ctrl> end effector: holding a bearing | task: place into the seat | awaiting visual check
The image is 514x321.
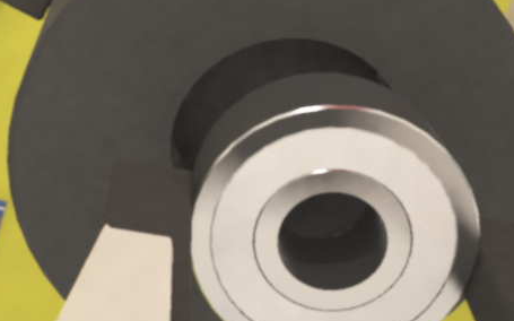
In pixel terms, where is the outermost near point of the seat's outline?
(251, 45)
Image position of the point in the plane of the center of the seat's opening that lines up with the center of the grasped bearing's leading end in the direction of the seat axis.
(302, 150)
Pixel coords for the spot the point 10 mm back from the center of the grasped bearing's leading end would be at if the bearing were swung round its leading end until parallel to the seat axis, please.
(334, 236)
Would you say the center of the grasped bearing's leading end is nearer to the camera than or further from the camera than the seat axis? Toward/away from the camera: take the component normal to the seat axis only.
further
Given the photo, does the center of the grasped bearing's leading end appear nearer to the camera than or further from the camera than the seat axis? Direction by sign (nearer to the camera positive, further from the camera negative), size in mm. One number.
-1.2
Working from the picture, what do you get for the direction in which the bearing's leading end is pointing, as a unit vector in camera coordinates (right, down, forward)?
[0.07, -0.26, 0.96]
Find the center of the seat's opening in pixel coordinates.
(287, 147)
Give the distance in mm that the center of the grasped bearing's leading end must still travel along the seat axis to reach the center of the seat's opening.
13.0 mm
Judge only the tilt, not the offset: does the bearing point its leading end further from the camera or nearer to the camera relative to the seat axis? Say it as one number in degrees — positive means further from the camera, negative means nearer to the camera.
6
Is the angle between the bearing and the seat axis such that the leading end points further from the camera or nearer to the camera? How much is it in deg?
6° further
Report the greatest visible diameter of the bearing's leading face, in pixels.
259
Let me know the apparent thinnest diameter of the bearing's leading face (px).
233
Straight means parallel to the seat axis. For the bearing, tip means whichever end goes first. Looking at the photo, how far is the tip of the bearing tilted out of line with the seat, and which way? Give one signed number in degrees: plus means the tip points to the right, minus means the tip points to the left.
2°
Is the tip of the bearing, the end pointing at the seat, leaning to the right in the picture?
Yes
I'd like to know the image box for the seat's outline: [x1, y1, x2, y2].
[170, 38, 403, 247]
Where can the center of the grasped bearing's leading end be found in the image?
(319, 194)
